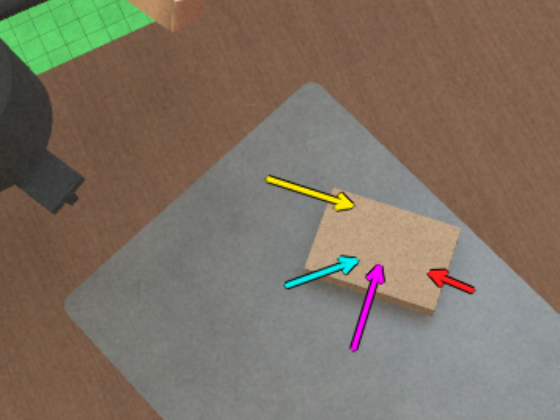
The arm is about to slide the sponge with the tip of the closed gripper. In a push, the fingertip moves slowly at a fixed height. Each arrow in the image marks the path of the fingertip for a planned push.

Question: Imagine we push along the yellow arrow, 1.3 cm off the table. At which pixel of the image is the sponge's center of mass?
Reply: (383, 252)

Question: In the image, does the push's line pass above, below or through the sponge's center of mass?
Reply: Above it

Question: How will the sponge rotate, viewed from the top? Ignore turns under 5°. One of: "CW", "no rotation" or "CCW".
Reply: CW
